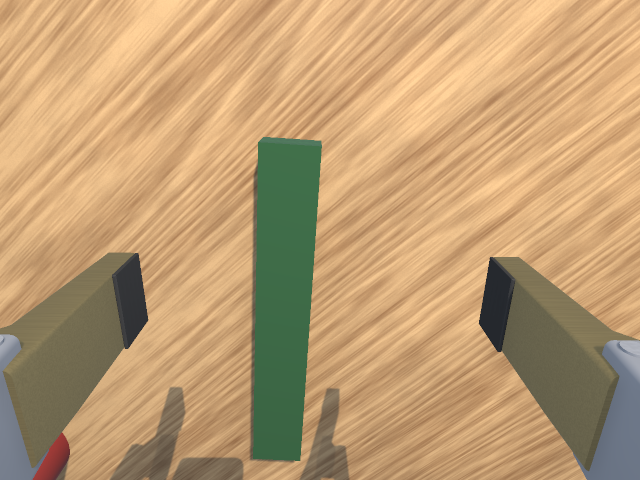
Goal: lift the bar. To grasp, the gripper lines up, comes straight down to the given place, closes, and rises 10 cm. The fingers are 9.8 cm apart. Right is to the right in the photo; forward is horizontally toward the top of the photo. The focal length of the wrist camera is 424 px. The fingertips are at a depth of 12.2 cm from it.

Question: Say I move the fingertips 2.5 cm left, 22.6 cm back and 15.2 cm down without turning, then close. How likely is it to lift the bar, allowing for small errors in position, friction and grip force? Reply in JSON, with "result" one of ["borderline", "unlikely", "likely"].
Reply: {"result": "unlikely"}

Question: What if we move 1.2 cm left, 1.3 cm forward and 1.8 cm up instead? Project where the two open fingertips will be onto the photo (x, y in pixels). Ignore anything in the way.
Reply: (57, 272) and (469, 277)

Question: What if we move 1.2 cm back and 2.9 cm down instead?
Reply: (179, 280) and (450, 283)
